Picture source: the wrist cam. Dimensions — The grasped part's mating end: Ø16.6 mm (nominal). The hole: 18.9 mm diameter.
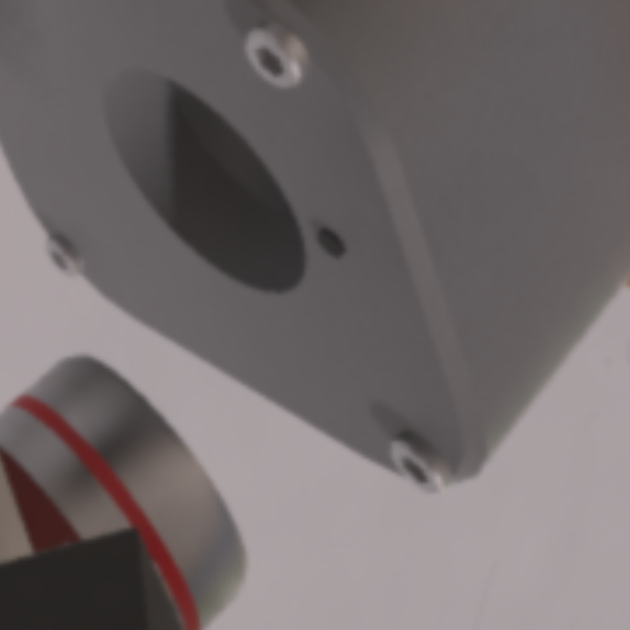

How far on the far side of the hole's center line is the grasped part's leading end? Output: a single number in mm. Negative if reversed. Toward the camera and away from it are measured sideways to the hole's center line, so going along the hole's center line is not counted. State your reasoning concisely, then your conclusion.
Leading end at (153, 464), hole at (198, 180)
Gap along the axis ≈ 15.5 mm
Pushed straight in, it lands at (305, 302)
Its miss has a component of 3.5 px away from the camera
Scale that way ≈ 6.15 px/mm
Offset = 3.5 / 6.15 = 0.6 mm
Final answer: 0.6
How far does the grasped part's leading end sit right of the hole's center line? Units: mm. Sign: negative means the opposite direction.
10.5
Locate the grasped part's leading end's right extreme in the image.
(240, 578)
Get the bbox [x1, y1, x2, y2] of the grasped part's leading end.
[70, 355, 247, 579]
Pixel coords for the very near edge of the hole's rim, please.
(237, 131)
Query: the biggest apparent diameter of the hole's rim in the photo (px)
279
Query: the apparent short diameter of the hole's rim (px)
114
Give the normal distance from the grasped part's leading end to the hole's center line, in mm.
10.6
